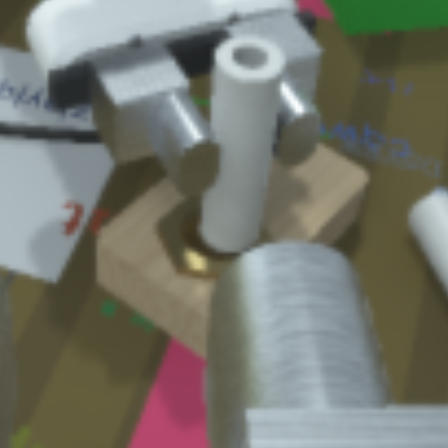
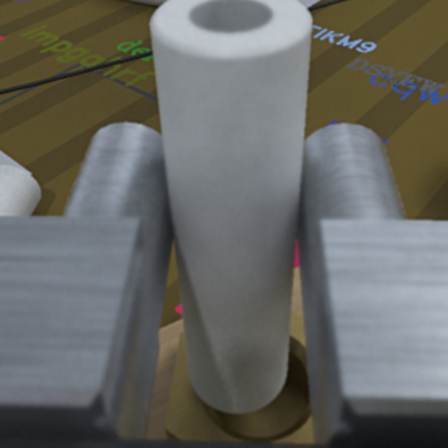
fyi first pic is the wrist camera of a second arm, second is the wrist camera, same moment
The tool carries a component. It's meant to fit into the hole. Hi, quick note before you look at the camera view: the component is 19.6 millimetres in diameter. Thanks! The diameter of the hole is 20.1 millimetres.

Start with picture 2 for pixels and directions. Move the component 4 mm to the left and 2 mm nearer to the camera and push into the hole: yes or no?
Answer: No. That move goes the wrong way. Swing the component's rear end 3° to the left, pivoting on its bottom. Move the component 4 mm to the right and 2 mm nearer to the camera. Then guide it straight in.

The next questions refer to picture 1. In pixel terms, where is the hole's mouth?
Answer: x=215, y=232

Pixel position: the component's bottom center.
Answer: x=230, y=229

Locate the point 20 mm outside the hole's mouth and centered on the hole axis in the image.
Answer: x=222, y=191

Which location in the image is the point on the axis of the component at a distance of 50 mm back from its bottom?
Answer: x=243, y=120

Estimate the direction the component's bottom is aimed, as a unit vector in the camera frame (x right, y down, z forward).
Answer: [0.02, 0.64, 0.77]

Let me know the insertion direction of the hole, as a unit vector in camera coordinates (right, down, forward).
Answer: [-0.03, 0.65, 0.76]

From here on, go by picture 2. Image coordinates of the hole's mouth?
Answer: x=259, y=379

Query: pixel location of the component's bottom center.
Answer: x=237, y=364

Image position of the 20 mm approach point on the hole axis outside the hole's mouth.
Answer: x=254, y=317

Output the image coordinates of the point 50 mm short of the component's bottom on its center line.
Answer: x=233, y=171

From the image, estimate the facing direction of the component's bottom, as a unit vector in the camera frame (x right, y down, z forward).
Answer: [0.02, 0.81, 0.58]

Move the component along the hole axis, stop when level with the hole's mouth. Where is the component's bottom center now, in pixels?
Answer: x=238, y=370

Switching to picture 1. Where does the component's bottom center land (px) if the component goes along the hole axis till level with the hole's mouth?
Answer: x=229, y=233

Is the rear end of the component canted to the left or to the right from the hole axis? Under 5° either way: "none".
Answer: none

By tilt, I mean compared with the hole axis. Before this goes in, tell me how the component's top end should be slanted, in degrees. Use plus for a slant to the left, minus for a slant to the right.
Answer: -3°
